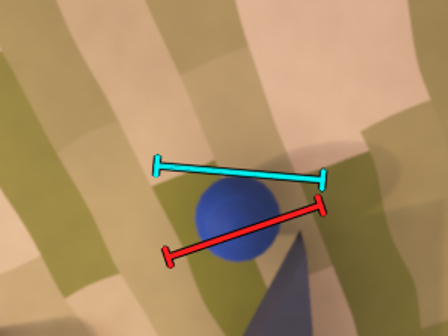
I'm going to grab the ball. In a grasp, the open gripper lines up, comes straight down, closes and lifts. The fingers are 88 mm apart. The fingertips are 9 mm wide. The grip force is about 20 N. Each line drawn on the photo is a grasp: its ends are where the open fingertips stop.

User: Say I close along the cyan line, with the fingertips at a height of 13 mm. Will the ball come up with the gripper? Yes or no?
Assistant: No
